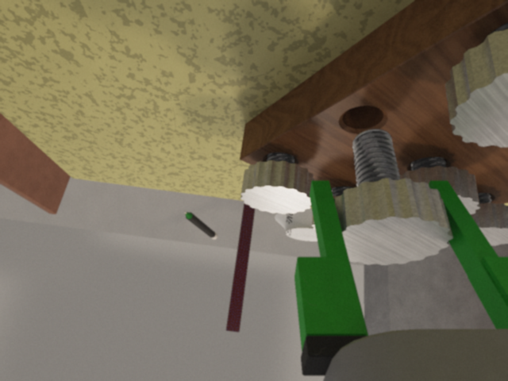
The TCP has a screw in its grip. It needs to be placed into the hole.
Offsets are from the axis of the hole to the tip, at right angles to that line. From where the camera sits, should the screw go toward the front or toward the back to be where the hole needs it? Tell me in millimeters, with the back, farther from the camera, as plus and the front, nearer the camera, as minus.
-2.2 mm
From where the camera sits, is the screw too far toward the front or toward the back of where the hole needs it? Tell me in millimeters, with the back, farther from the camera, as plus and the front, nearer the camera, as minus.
+2.2 mm
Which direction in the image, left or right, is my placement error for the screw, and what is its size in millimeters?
Right, 4.3 mm
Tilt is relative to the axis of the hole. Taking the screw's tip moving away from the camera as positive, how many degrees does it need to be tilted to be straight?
-9°
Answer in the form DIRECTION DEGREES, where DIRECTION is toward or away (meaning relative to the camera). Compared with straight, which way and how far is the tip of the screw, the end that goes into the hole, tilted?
away 9
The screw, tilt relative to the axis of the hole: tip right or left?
left
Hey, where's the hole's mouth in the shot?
(362, 120)
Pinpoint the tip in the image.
(371, 141)
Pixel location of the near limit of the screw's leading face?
(371, 128)
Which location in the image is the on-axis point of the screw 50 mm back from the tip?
(385, 225)
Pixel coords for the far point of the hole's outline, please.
(363, 131)
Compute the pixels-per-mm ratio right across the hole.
2.0
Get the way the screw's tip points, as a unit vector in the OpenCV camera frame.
[0.08, -0.84, 0.54]
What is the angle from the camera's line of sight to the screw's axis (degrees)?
49°
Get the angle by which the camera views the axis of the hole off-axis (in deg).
54°
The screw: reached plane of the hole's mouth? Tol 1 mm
no
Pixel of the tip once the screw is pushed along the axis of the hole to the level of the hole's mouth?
(371, 122)
